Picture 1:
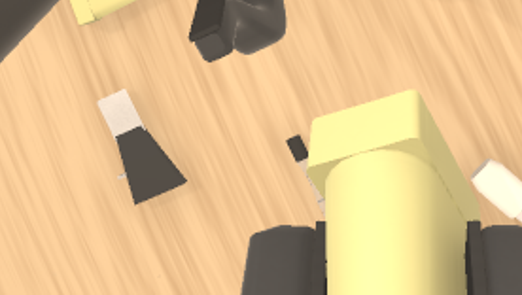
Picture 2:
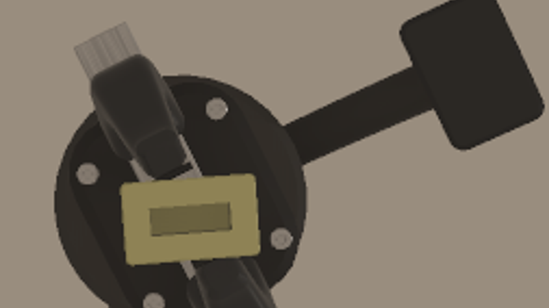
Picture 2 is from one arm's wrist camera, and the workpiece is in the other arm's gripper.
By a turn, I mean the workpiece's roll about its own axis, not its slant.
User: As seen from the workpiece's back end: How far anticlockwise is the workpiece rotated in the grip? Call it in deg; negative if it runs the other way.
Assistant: 22
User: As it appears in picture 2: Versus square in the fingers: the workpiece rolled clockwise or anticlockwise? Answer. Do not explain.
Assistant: clockwise
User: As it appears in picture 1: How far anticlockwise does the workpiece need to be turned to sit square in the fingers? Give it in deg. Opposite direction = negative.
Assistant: -22
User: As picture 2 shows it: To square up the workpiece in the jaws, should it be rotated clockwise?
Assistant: no
